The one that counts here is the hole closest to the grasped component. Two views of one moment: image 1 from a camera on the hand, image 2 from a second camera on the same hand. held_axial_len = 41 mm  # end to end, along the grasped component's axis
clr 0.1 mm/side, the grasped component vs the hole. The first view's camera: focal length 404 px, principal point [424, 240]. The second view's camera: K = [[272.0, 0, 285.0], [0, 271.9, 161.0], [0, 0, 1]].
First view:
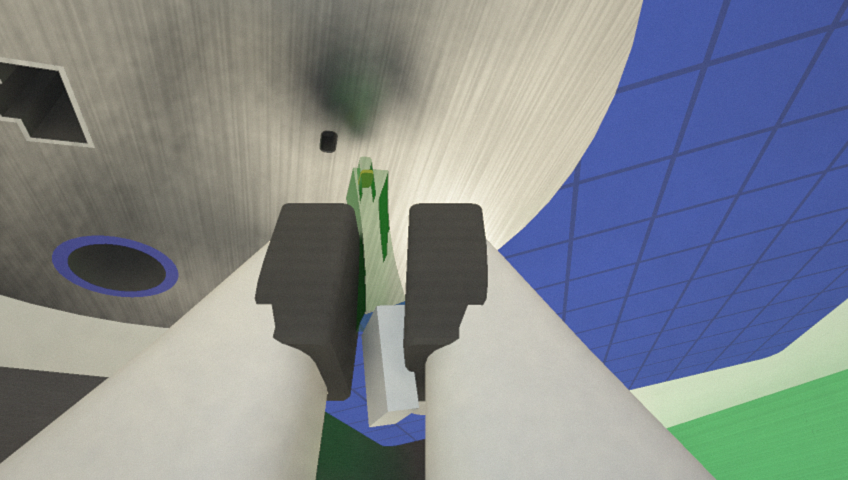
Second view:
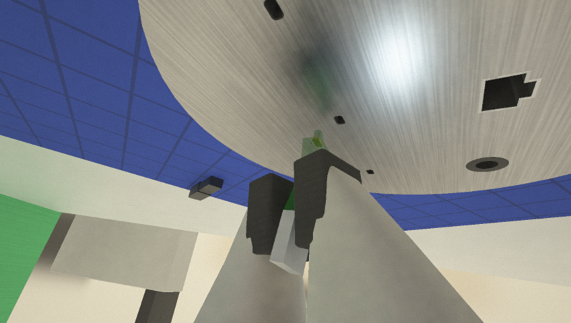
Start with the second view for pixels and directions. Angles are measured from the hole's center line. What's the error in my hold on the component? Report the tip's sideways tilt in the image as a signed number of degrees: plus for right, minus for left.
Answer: 5°
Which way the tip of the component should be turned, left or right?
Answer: It should be turned to the left.
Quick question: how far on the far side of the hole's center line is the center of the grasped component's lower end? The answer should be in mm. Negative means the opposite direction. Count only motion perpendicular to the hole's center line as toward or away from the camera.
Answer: +1.9
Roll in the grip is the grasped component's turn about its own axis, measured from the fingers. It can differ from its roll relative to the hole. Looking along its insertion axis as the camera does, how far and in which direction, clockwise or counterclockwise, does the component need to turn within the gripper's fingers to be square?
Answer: It needs to turn 18° counterclockwise in the fingers.
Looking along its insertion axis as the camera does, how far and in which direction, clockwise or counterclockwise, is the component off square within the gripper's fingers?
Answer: It's 18° clockwise off square in the fingers.
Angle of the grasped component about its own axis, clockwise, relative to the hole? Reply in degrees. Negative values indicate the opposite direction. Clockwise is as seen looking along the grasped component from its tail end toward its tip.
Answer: 0
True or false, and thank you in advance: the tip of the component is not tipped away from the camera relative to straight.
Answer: False
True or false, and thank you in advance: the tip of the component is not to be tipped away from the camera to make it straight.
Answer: True
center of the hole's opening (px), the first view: [328, 142]
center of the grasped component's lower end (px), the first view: [364, 164]
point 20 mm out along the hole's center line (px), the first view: [330, 227]
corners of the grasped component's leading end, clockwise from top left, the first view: [359, 155], [372, 156], [368, 172], [356, 171]
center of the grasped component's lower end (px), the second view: [319, 133]
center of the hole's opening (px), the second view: [339, 120]
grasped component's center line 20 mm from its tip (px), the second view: [305, 189]
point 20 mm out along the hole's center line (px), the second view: [334, 179]
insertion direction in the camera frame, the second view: [0.15, -0.90, 0.41]
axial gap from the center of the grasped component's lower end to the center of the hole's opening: 4.3 mm
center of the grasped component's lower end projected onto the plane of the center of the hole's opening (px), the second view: [320, 122]
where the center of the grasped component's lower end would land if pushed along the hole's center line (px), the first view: [362, 148]
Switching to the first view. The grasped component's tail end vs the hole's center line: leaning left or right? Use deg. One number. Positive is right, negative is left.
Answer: +1
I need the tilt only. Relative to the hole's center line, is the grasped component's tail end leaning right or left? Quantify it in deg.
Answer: right, 1°
